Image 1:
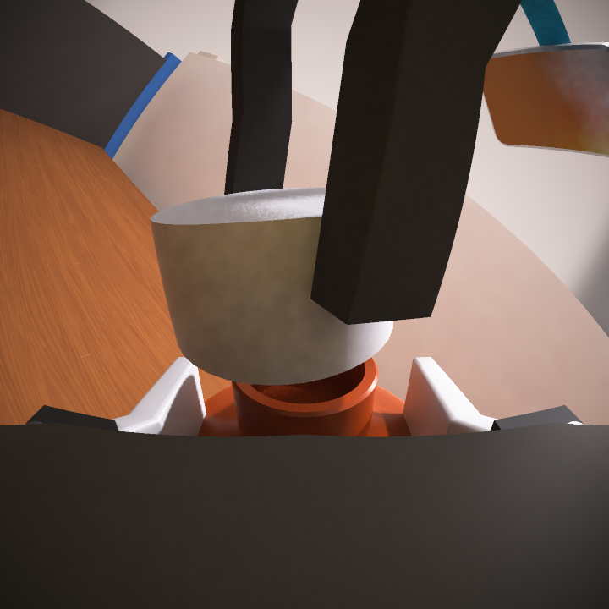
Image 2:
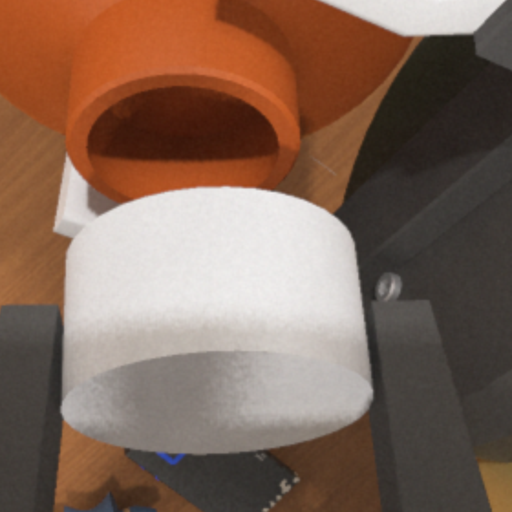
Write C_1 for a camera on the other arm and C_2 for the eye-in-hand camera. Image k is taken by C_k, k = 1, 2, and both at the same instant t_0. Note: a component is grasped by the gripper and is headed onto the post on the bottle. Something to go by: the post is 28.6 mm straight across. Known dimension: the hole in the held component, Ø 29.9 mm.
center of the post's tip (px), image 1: (304, 364)
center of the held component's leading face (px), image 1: (283, 315)
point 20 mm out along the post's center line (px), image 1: (304, 262)
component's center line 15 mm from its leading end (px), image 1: (276, 222)
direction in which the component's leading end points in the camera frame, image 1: [0.04, 0.90, 0.44]
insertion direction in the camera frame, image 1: [0.00, 0.92, 0.38]
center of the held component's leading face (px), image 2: (210, 263)
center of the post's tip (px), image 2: (183, 152)
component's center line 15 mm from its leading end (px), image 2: (216, 381)
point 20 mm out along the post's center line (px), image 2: (181, 295)
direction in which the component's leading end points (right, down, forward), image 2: [-0.04, -0.89, 0.45]
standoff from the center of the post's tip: 13 mm
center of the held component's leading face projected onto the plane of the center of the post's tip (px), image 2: (209, 178)
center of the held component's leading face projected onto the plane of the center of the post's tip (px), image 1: (285, 380)
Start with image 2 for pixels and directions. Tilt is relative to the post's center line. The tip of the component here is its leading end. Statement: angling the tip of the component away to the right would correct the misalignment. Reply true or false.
true
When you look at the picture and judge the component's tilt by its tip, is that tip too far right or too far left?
The tip is too far left.
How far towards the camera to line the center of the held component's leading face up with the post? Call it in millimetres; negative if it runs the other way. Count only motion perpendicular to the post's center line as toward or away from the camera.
5
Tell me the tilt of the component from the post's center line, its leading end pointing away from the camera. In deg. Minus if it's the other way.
-3.6
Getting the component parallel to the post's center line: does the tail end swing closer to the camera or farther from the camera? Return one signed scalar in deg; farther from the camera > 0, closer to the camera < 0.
-3.6
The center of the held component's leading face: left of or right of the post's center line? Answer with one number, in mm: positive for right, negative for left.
3
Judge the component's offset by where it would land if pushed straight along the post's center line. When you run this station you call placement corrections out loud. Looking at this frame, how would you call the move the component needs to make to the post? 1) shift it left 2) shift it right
1
